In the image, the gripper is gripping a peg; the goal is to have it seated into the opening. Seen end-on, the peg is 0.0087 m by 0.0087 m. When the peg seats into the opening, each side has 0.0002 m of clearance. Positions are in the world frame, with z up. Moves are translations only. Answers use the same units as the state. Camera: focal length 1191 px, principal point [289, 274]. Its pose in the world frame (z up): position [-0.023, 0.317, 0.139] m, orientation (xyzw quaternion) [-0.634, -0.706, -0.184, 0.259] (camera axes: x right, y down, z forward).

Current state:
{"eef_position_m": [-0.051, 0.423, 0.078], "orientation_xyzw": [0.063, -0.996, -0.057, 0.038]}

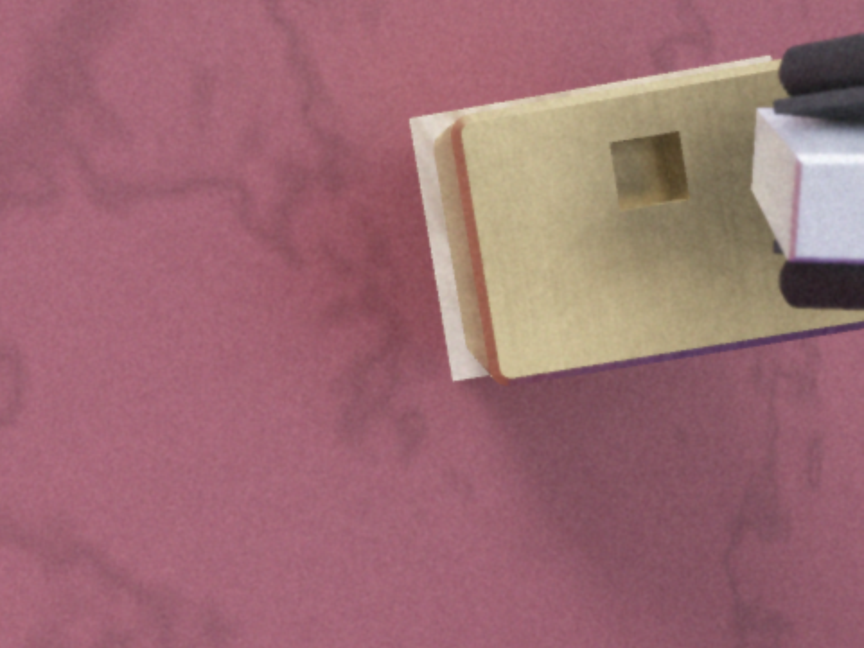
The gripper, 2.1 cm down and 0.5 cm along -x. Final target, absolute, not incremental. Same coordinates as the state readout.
[-0.056, 0.423, 0.057]
